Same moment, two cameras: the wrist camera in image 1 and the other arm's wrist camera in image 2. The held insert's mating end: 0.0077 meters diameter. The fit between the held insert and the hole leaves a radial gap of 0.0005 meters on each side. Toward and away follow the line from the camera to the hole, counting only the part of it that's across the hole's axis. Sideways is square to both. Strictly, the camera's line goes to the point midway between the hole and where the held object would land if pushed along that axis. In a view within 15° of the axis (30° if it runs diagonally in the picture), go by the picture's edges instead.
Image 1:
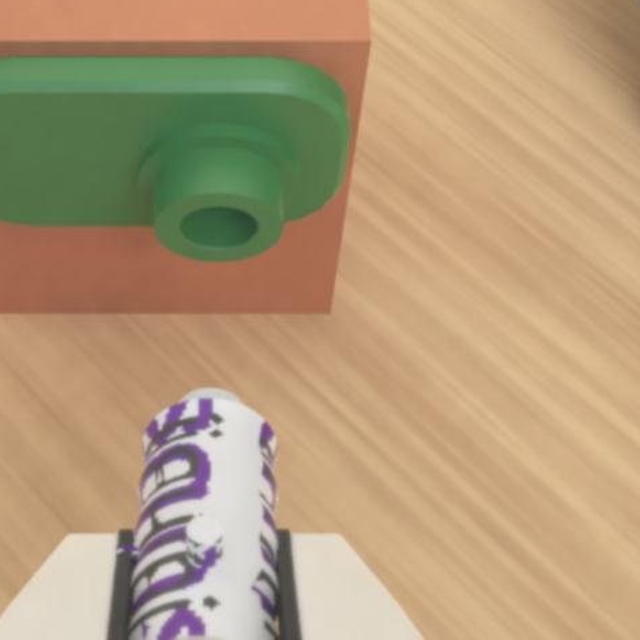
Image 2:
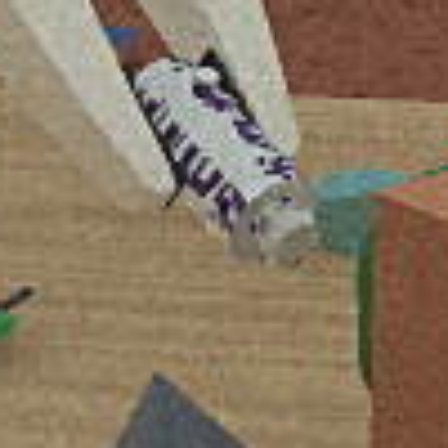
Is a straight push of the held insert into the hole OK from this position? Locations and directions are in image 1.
Not yet. Swing the held insert's back end 21 degrees away from the camera, pivoting on its tip. Move the held insert 0.9 mm right and 3.9 mm toward the camera. Then slide it straight in.
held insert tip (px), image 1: (210, 413)
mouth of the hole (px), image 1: (218, 228)
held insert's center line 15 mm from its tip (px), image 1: (207, 521)
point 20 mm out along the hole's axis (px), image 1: (219, 391)
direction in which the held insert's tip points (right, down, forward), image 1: [0.03, -0.55, 0.84]
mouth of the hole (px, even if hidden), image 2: (401, 267)
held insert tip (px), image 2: (296, 245)
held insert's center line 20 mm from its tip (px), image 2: (211, 152)
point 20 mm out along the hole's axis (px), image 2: (294, 220)
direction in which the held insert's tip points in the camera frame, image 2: [0.60, 0.54, -0.59]
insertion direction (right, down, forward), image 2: [0.68, 0.19, -0.71]
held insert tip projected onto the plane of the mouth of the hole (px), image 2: (406, 296)
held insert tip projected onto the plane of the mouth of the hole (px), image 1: (210, 247)
